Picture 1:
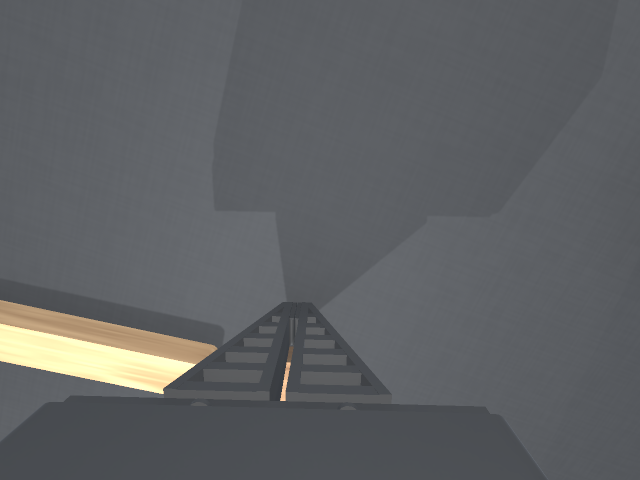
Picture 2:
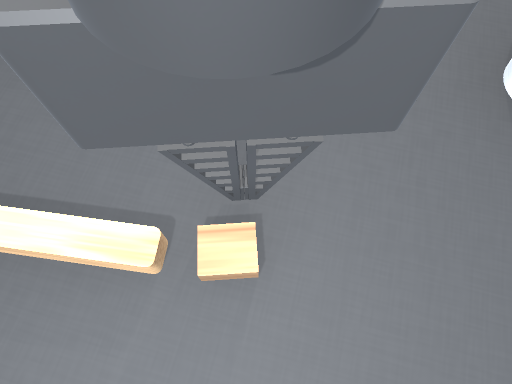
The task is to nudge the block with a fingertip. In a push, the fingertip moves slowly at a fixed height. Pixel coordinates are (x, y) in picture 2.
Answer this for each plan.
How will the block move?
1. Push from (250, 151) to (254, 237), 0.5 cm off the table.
It slides, and turns clockwise by about 15° (seen from above).
